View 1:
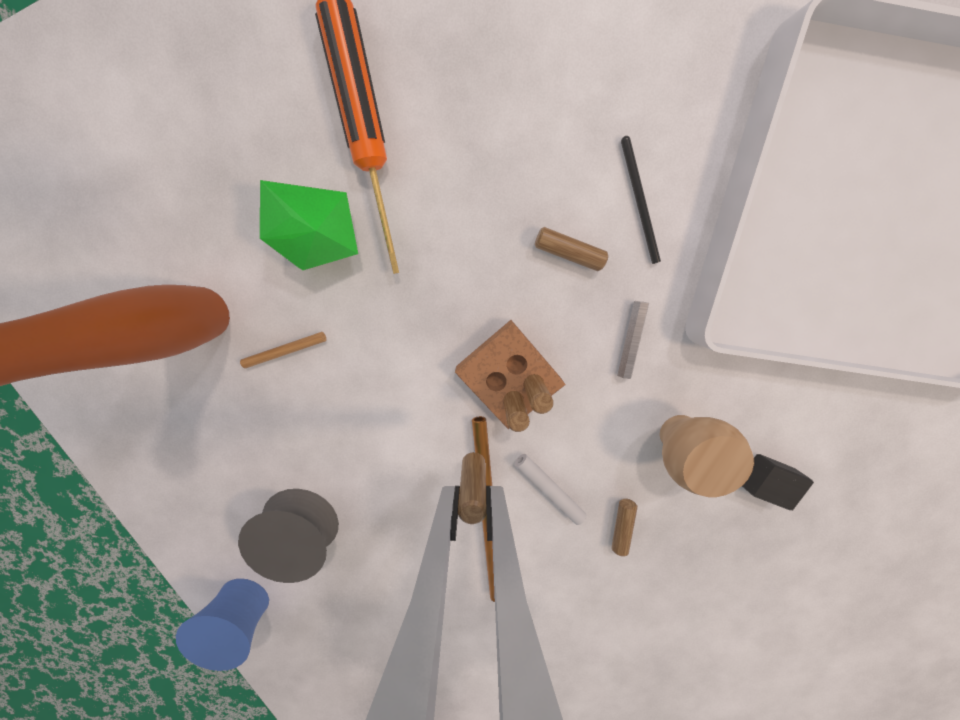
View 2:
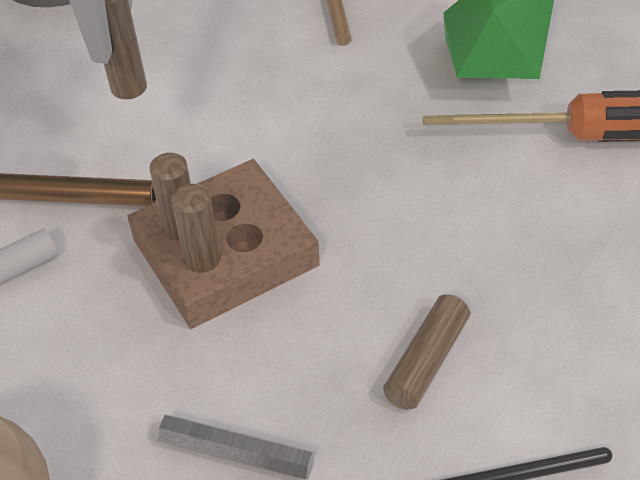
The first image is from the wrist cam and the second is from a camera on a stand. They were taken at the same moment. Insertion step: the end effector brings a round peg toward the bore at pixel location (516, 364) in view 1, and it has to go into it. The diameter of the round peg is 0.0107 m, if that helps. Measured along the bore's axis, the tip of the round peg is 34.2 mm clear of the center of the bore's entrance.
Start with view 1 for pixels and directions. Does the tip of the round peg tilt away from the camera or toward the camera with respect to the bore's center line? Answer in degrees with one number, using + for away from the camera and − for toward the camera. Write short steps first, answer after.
If it were straight, the round peg would be seen about 31° from end-on
It's seen about 32° from end-on
Its rear end leans 32 - 31 = 1° away from the camera, so its tip points toward the camera
Final answer: -1
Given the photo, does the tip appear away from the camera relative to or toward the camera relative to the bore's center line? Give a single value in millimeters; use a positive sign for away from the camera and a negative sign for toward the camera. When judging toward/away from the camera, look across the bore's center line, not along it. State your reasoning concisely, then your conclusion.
View 1: tip at [473, 461], bore at [516, 364]
View 2: tip at [129, 89], bore at [244, 237]
Let g be the gap along the axis, d the offset away from view 1's camera, and s the offset to the right in view 1
s ≈ -26.2 mm
In view 1 it looks 35.7 mm out along the axis: 0.3 g + 0.93 d + 0.21 s = 35.7
In view 2 it looks 47.0 mm out along the axis: 0.63 g + 0.16 d - 0.76 s = 47.0
Solving: g = 34.6 mm, d = 33.1 mm
Final answer: 33.1
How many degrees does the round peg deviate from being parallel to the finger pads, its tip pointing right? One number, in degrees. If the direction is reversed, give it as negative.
0
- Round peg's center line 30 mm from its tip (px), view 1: [472, 503]
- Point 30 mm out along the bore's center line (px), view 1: [523, 383]
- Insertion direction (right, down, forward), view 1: [0.00, -0.27, 0.96]
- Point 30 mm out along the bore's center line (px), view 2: [235, 169]
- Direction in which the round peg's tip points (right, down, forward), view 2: [0.04, 0.63, 0.78]
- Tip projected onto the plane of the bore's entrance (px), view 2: [148, 169]
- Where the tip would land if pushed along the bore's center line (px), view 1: [474, 427]
